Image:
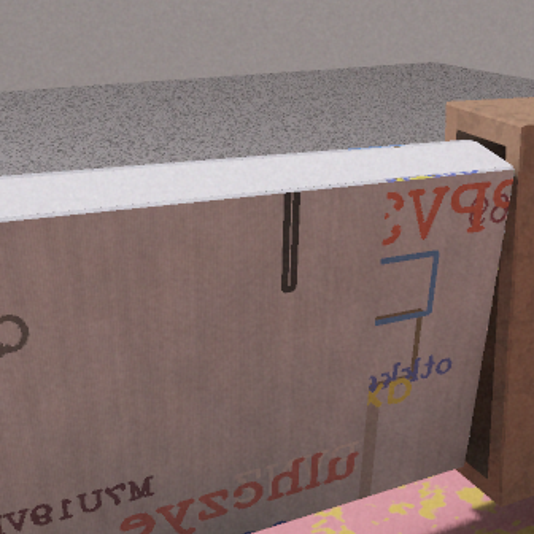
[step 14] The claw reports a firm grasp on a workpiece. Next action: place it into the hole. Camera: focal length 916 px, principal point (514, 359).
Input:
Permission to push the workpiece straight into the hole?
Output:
Not yet. Turn the workpiece 10° counterclockwise, as seen from its rear end. Then slide it straight in.
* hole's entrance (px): (472, 312)
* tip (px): (468, 314)
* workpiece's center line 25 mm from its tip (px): (332, 342)
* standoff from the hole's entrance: 1 mm
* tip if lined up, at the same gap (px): (468, 313)
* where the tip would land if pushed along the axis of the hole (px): (472, 313)
